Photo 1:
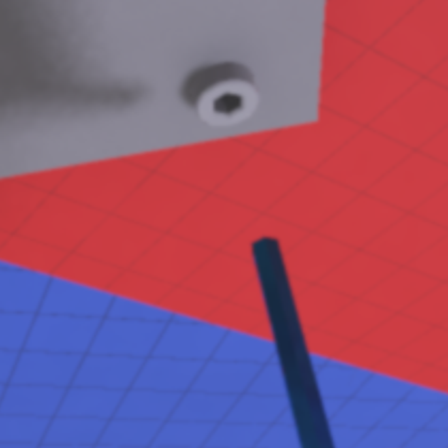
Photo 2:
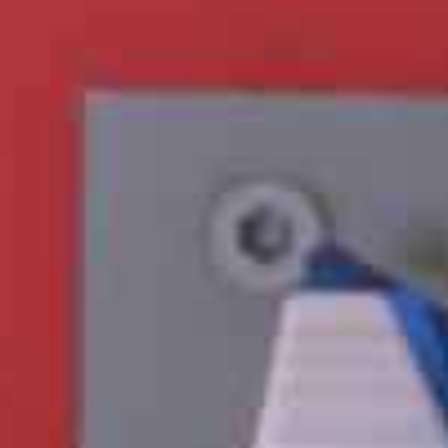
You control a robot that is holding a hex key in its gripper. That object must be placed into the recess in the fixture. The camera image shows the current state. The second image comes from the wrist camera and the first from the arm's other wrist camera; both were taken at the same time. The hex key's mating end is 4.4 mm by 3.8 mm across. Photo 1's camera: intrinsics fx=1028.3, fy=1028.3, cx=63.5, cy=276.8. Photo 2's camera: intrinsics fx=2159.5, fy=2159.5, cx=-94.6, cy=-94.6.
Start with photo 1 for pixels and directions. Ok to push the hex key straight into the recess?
Yes. It's lined up and straight, so push it straight in.

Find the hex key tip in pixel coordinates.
(264, 244)

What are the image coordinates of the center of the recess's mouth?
(227, 105)

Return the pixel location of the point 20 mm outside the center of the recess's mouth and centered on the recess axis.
(253, 203)

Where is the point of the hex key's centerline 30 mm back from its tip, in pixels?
(313, 431)

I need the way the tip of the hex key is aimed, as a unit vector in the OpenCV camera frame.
[-0.09, -0.80, 0.60]

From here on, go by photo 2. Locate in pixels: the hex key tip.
(328, 269)

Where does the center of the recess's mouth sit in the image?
(267, 236)

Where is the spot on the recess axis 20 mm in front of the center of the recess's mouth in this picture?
(309, 259)

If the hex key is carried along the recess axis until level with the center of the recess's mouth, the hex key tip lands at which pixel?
(267, 236)

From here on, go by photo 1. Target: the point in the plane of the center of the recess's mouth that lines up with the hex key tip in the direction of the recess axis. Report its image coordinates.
(227, 105)
